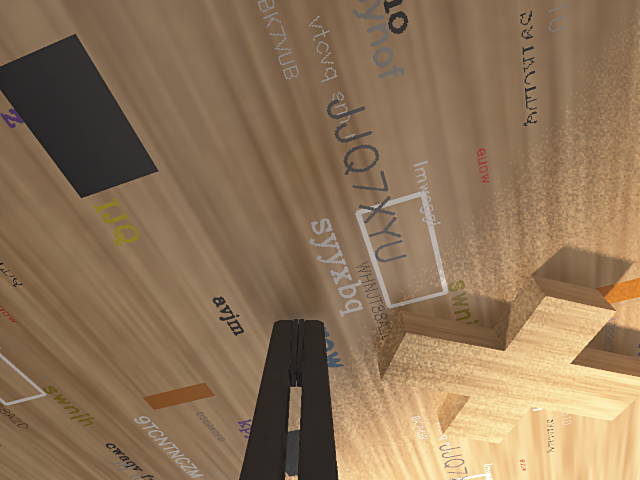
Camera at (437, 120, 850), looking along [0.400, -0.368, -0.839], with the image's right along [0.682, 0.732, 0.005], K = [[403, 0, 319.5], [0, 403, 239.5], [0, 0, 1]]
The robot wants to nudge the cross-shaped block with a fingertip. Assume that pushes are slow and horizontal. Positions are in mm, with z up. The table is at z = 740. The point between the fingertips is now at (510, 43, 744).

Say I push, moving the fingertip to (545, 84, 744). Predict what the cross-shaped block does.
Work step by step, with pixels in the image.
The push goes from (299, 326) to (451, 319).
In the image, it goes mostly right.
The center of mass is at (512, 368).
The push's line passes above the center of mass.
Pushing right, above the center of mass, turns it clockwise.
Answer: It slides, and turns clockwise by about 15° (seen from above).

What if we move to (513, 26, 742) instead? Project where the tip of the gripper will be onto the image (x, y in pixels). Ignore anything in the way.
(275, 347)

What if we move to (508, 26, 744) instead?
(265, 345)
